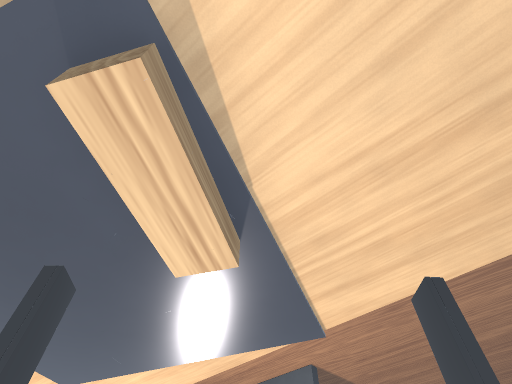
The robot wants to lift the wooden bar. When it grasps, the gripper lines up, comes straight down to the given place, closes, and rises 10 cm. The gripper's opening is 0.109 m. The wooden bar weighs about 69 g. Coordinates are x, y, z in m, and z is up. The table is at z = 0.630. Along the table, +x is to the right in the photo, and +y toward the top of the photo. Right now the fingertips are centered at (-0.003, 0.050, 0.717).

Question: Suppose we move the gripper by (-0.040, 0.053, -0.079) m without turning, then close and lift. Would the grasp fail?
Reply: Yes.

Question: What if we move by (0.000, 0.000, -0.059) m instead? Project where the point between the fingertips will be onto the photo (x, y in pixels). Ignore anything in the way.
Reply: (249, 174)

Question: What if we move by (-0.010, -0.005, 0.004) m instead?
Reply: (212, 303)

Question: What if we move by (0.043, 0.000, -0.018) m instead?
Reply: (368, 241)

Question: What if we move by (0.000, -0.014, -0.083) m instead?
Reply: (251, 169)

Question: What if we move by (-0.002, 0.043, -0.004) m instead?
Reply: (236, 161)

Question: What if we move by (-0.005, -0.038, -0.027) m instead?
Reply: (237, 283)
